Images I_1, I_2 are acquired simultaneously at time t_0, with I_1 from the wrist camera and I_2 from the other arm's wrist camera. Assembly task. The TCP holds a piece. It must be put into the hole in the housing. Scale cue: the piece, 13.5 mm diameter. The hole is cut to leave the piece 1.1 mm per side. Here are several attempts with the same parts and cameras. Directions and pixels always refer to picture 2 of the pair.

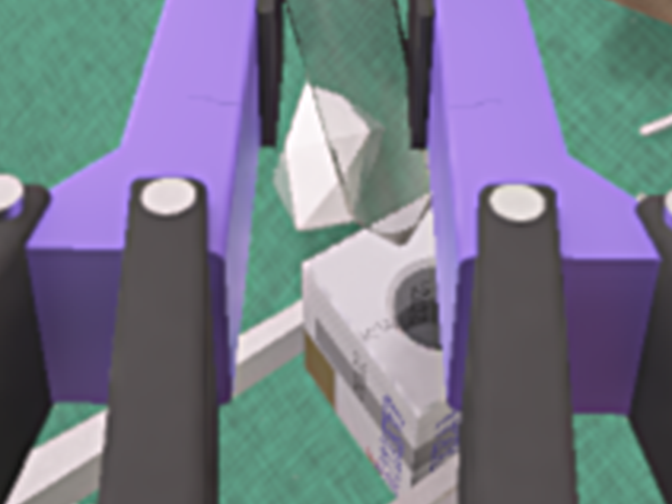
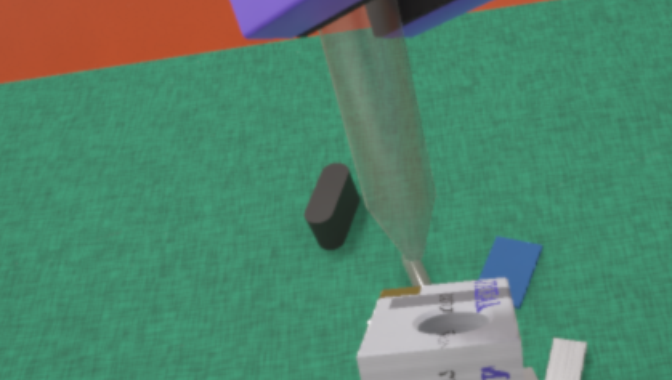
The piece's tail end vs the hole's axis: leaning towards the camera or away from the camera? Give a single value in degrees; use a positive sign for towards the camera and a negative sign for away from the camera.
+9

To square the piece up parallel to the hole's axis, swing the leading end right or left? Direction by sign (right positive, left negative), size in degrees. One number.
-5

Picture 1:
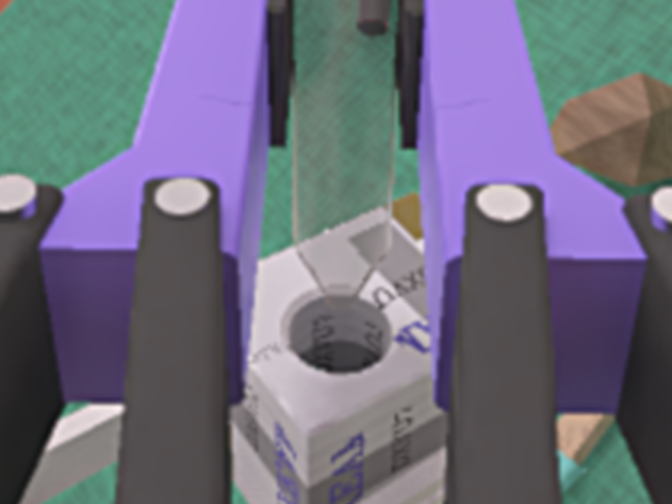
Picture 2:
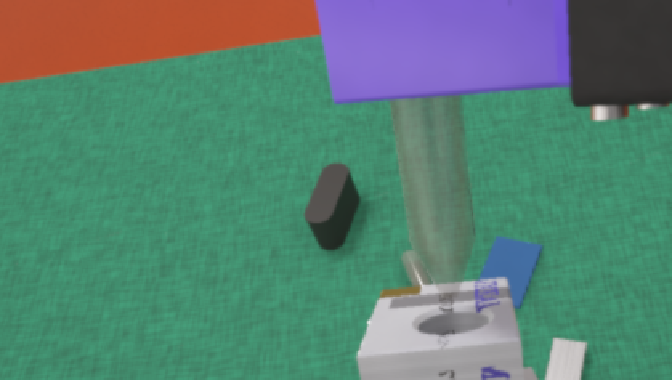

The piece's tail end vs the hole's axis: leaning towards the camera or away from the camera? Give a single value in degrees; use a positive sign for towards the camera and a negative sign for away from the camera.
0

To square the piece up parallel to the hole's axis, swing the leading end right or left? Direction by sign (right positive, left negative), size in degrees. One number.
0

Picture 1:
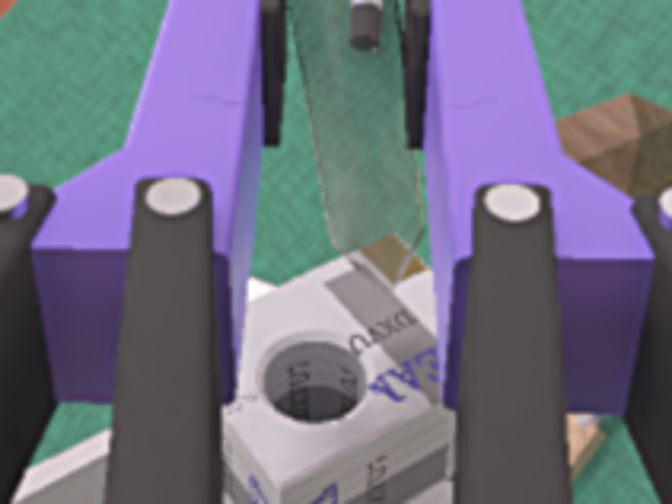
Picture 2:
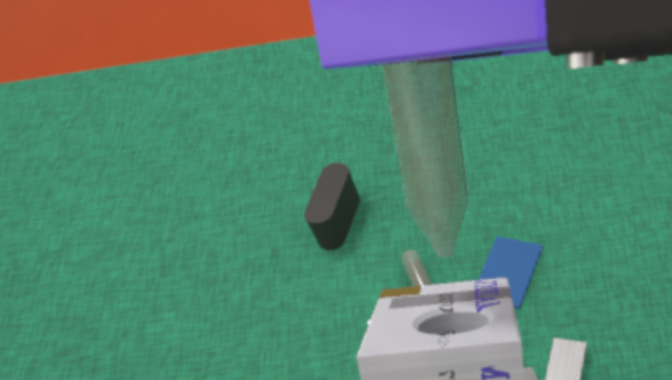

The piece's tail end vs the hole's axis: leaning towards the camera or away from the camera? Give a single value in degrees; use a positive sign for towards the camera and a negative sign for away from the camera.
+8

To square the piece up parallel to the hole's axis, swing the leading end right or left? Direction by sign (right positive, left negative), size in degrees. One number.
-1

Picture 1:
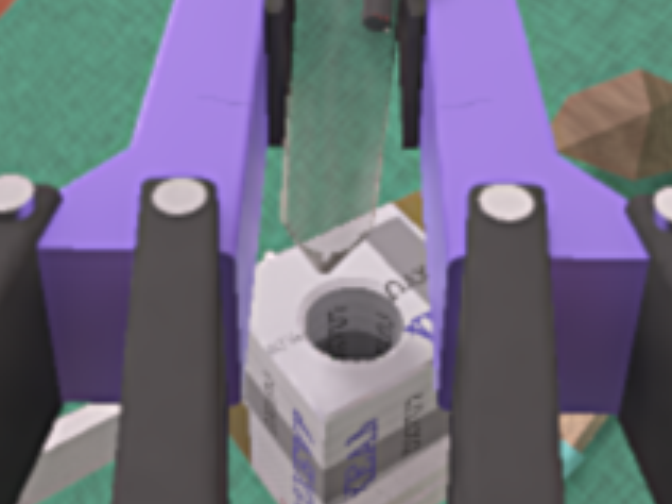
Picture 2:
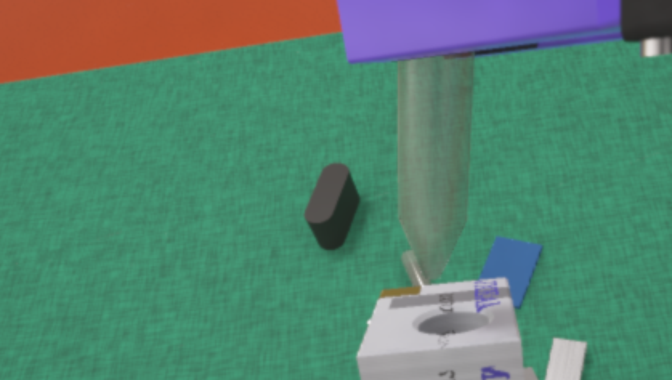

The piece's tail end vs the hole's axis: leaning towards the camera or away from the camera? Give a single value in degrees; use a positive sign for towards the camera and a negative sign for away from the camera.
+3

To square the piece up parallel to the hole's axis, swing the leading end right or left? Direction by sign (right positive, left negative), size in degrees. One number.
+8

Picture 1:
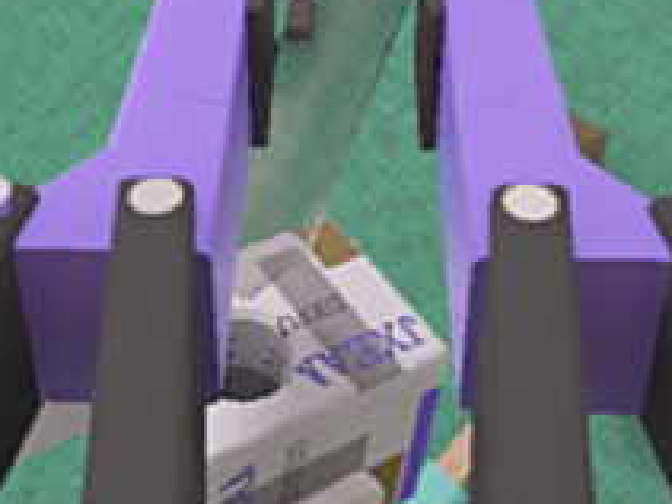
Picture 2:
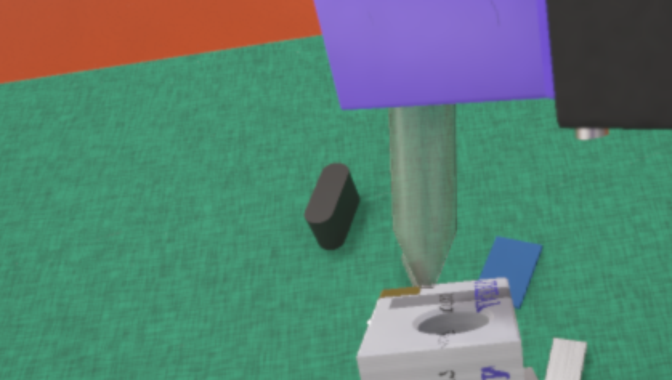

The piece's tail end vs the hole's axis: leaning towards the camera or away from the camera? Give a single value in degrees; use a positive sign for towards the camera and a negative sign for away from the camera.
-8

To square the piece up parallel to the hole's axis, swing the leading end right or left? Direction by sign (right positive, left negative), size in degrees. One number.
+6

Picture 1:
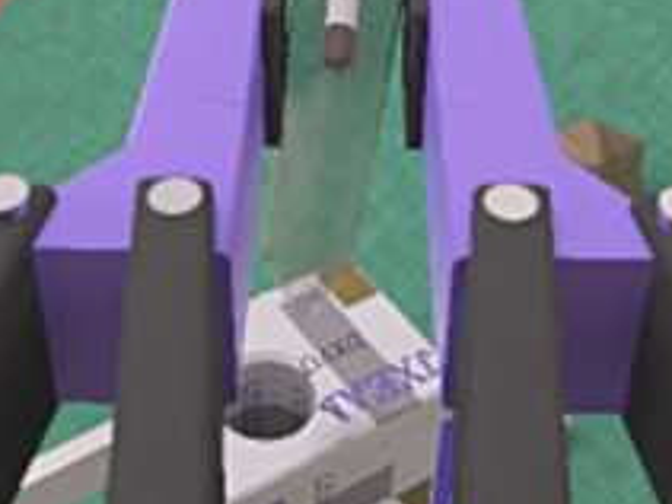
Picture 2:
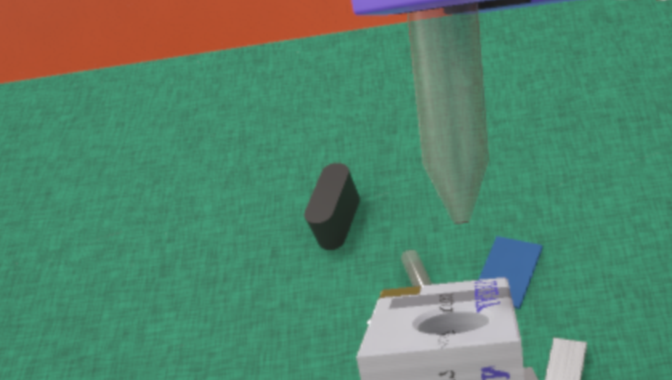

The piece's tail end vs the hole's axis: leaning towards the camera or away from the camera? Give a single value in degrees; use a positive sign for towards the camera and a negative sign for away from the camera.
-5

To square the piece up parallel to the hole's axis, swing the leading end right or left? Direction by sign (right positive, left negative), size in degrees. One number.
+1
